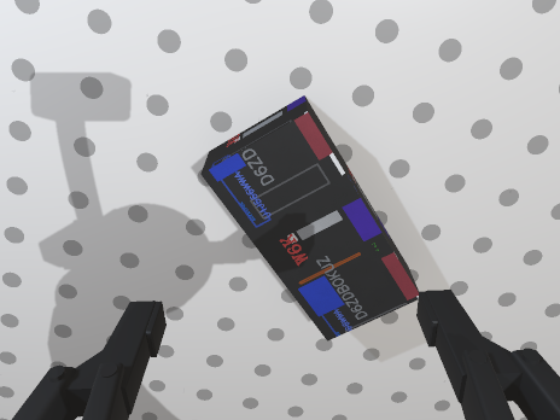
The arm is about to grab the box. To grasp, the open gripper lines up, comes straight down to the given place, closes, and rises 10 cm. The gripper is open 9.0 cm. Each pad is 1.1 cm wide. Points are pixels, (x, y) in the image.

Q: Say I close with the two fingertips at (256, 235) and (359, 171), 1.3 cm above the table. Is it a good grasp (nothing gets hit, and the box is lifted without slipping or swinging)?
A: Yes.
